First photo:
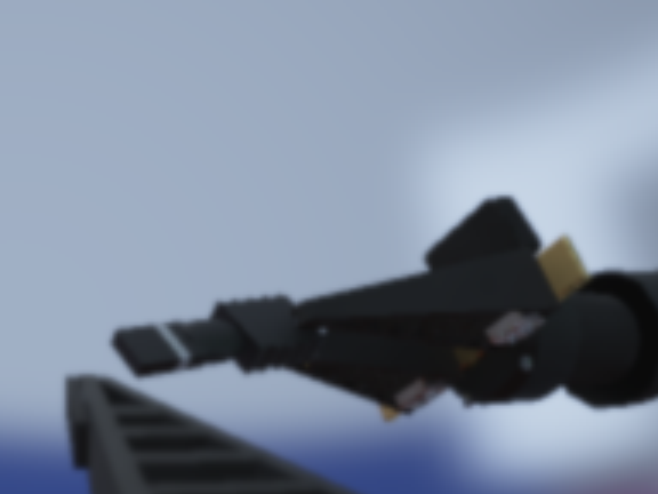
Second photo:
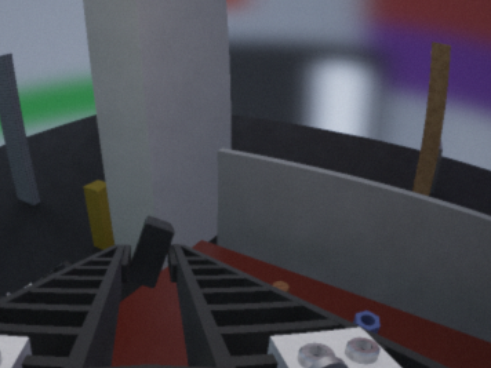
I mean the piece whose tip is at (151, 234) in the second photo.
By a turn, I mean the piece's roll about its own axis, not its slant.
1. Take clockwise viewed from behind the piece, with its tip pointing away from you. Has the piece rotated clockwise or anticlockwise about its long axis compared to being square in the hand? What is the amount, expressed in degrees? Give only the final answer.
19.4° clockwise
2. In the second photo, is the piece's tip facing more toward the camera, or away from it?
away
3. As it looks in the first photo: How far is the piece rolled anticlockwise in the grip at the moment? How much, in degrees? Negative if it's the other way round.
19.4
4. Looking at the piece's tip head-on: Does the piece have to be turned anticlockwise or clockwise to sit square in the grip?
clockwise
